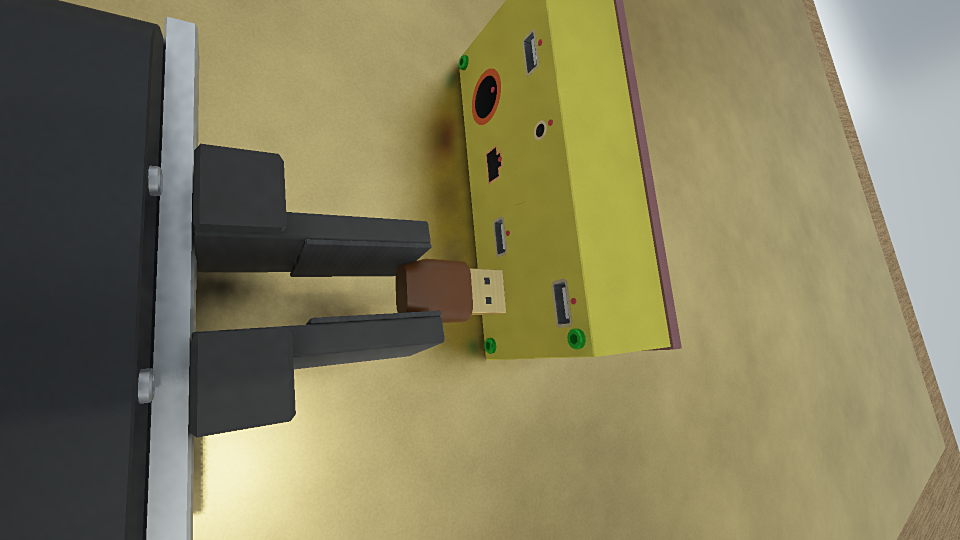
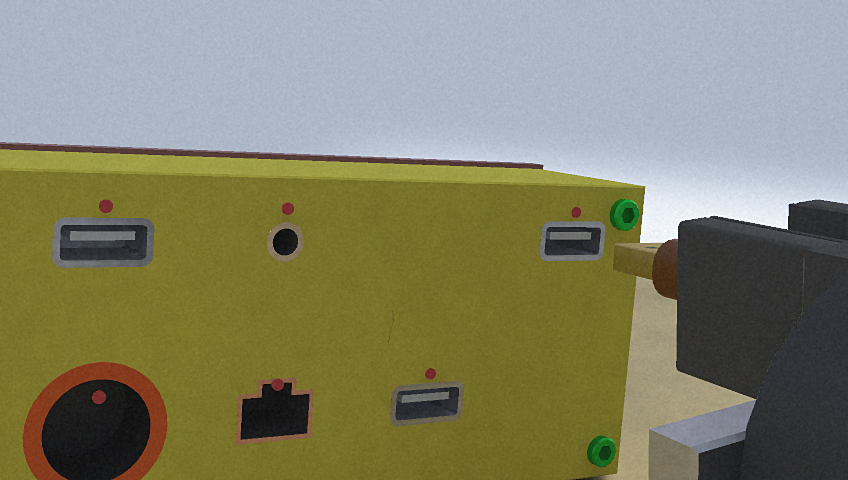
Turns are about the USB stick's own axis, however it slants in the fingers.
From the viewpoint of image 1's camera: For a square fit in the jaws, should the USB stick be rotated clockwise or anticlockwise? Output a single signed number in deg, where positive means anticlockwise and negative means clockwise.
6.1

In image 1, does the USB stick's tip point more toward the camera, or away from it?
away

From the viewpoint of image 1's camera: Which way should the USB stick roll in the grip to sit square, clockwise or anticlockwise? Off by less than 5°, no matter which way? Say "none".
anticlockwise
